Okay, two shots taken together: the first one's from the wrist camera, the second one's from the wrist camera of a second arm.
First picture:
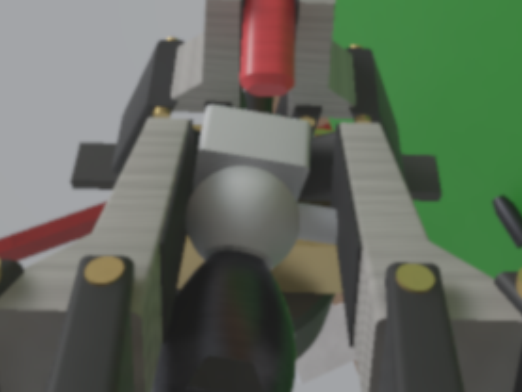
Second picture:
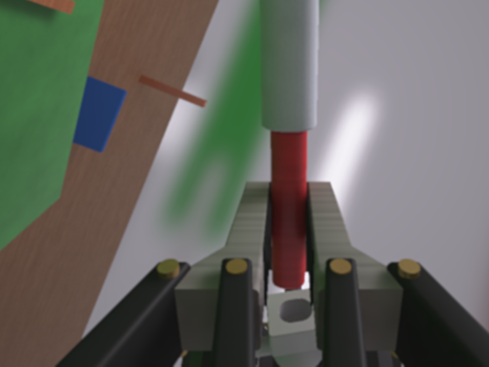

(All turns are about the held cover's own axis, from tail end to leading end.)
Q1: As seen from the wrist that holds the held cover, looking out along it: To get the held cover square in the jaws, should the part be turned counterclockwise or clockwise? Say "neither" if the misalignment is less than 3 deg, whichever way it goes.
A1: Counterclockwise
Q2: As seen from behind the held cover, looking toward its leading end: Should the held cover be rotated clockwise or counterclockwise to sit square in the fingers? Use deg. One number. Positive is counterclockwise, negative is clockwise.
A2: 8
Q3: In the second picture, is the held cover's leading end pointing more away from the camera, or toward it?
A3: Toward
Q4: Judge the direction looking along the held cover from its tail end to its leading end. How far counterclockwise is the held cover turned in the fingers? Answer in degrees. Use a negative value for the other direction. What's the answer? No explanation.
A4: -8
